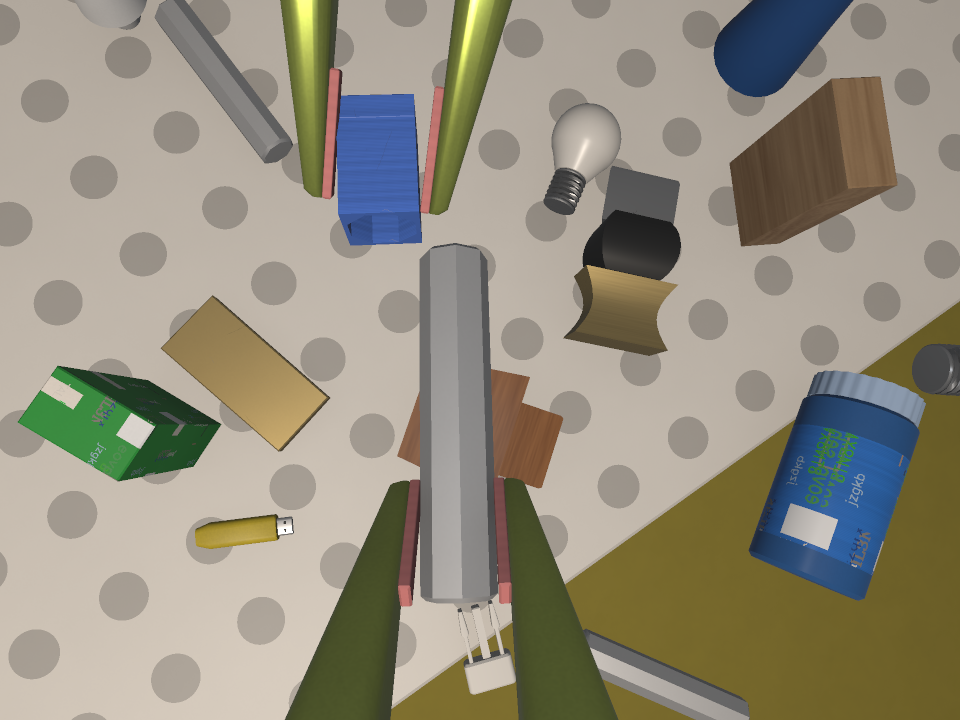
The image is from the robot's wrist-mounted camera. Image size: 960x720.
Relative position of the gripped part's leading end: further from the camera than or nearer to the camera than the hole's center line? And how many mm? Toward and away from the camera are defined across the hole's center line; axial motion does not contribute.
3.7 mm nearer
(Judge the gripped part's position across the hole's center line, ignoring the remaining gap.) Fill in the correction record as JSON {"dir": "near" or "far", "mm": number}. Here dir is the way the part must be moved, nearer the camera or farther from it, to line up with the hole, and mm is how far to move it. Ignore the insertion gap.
{"dir": "far", "mm": 3.7}
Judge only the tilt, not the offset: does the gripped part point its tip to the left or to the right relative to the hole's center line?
right
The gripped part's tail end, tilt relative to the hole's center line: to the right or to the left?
left
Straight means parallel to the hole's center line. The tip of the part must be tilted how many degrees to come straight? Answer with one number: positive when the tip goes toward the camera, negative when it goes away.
+3°
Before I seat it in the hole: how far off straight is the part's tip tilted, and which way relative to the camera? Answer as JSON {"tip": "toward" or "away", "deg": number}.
{"tip": "away", "deg": 3}
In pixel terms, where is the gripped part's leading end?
(453, 255)
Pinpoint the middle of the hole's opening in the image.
(382, 229)
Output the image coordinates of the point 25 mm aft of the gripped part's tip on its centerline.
(455, 344)
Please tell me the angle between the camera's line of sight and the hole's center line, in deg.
66
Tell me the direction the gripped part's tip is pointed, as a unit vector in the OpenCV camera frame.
[-0.03, -0.97, 0.25]
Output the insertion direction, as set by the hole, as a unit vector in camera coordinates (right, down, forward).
[-0.06, -0.98, 0.20]
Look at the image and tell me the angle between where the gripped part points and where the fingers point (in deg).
44
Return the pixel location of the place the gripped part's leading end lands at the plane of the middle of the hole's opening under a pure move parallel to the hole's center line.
(451, 222)
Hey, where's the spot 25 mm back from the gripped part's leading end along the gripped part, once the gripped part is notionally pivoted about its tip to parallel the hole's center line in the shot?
(458, 346)
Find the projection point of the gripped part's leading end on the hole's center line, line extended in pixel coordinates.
(383, 262)
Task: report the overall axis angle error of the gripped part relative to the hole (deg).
4
